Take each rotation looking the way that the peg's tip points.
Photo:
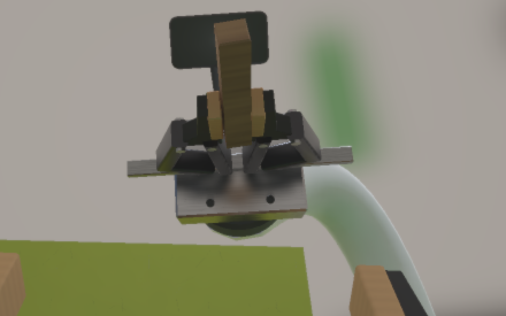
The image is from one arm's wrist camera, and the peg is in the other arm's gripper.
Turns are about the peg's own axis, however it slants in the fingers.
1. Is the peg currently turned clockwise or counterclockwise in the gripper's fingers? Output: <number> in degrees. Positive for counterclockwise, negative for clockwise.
-5.8
